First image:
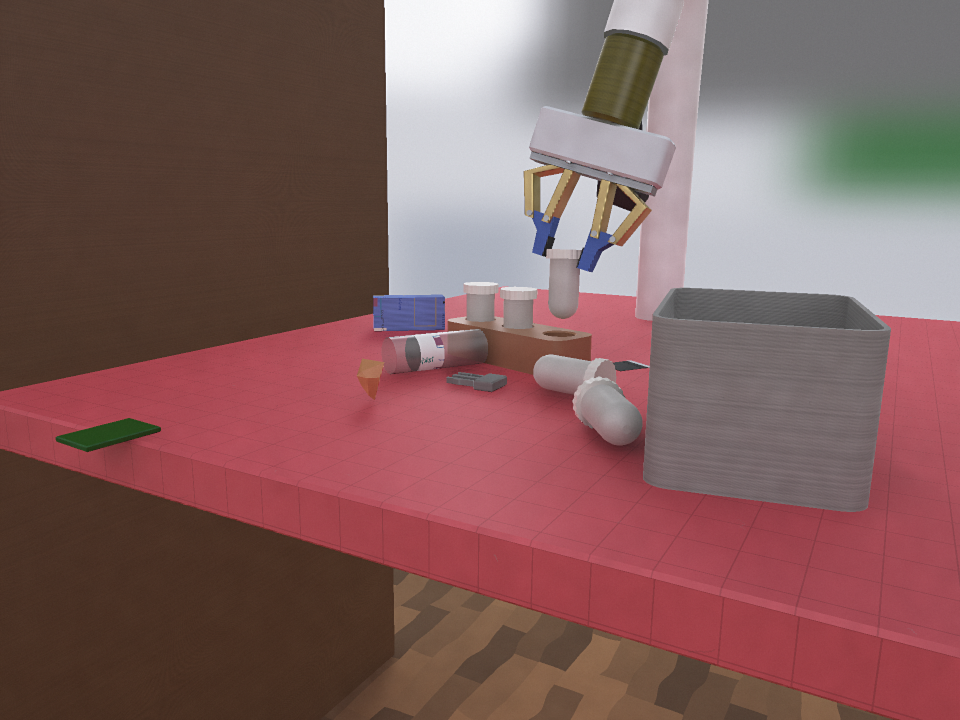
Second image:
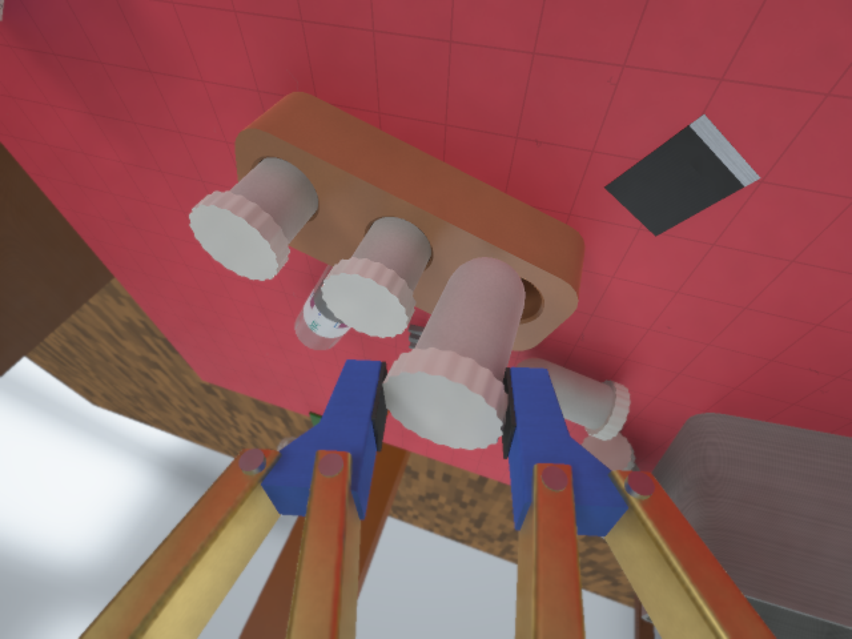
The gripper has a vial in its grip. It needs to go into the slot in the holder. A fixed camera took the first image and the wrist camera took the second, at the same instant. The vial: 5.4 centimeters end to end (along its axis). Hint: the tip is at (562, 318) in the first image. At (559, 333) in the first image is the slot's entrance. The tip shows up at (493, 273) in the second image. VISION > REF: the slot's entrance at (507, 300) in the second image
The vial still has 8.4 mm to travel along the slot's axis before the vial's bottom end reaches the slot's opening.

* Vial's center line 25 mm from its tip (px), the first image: (563, 286)
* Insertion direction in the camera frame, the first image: [-0.01, 0.98, 0.21]
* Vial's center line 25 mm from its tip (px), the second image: (472, 327)
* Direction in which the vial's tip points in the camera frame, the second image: [0.34, -0.68, 0.65]
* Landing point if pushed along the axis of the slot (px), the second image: (499, 256)
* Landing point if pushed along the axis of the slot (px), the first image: (562, 329)

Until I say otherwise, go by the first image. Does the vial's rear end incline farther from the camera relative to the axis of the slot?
Yes

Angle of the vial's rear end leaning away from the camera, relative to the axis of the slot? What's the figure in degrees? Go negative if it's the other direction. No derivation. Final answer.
5

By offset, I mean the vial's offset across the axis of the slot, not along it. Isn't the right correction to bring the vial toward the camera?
Yes

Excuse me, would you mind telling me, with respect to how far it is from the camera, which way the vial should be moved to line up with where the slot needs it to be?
Nearer the camera

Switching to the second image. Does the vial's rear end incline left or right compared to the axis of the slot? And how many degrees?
2 degrees left

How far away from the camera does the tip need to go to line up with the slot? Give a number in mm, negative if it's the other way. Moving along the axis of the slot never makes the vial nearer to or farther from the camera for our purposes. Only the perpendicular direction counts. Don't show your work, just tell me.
20

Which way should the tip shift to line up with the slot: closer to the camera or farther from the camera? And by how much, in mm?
20 mm farther
